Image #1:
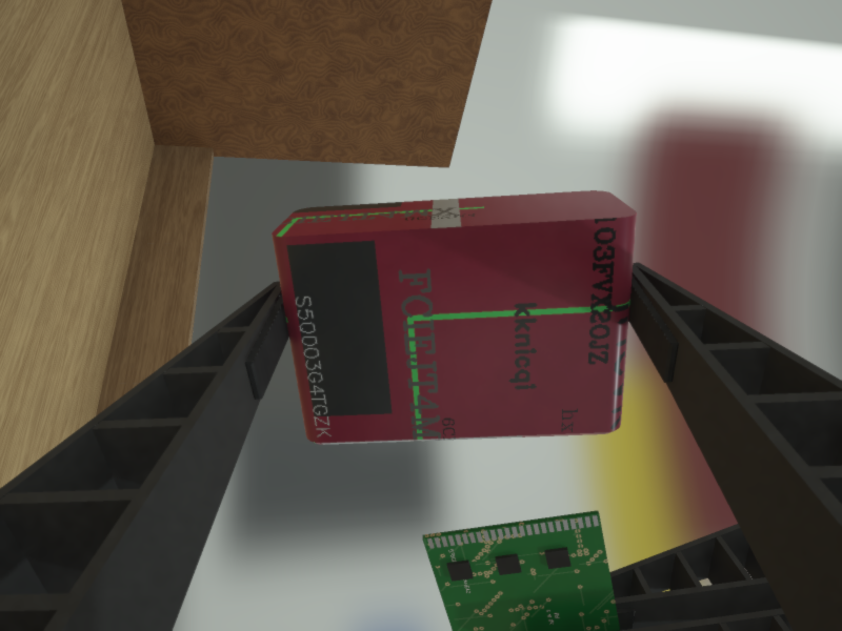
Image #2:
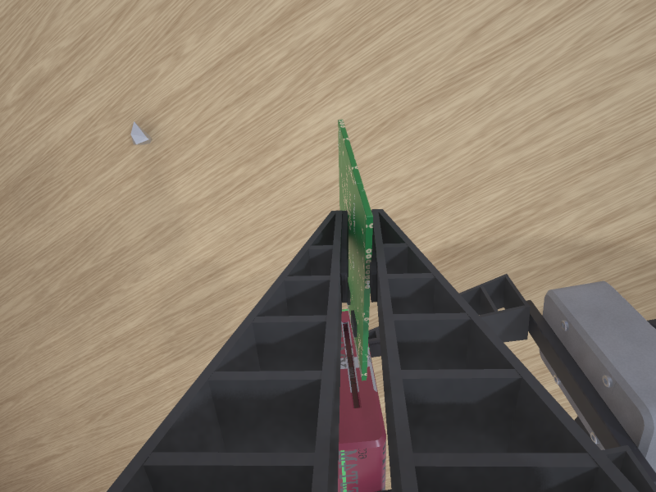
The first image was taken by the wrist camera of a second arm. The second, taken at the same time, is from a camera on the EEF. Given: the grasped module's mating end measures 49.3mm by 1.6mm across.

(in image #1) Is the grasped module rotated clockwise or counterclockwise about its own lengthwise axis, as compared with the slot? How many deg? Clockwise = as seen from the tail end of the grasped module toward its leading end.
counterclockwise, 2.7°

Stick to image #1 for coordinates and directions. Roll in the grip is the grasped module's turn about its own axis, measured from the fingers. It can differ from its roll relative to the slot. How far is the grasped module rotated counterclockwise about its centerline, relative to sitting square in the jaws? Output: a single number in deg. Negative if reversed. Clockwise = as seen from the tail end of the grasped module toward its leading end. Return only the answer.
8.4

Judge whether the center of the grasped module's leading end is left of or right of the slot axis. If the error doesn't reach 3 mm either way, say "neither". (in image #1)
right

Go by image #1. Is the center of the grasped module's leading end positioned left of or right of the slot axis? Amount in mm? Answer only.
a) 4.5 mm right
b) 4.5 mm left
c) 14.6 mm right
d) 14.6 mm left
c

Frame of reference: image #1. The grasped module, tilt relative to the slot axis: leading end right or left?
left
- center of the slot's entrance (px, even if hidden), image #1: (449,422)
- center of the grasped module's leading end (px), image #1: (508,524)
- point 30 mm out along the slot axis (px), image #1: (454,514)
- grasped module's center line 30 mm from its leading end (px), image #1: (528,602)
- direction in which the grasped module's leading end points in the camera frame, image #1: [-0.25, -0.90, -0.36]
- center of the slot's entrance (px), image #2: (350,359)
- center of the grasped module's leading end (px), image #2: (352,321)
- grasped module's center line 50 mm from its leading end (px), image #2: (352,213)
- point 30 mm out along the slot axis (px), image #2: (348,305)
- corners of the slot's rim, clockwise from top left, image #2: (342,321), (347,321), (360,406), (353,407)
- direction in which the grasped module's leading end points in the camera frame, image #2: [0.03, 0.75, 0.66]
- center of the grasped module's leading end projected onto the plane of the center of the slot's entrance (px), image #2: (354,385)
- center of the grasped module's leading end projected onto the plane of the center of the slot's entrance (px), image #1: (506,420)
